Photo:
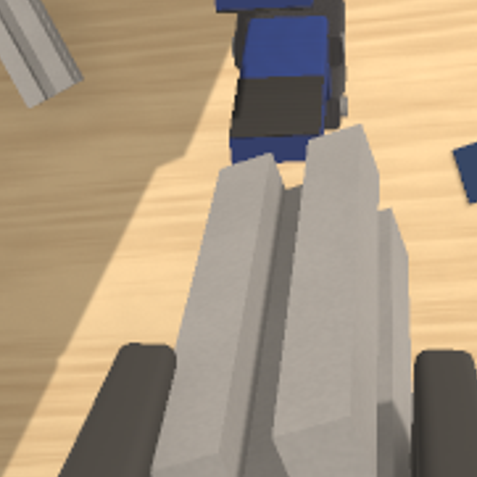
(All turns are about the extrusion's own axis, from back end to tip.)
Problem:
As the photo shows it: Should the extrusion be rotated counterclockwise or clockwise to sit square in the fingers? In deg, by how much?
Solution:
clockwise, 20°

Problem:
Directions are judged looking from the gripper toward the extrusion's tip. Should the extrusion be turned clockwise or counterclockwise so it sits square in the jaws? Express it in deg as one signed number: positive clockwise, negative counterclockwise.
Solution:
20

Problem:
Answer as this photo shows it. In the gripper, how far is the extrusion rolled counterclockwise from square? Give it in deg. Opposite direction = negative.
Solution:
20

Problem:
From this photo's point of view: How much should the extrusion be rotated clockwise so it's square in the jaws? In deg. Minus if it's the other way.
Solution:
20
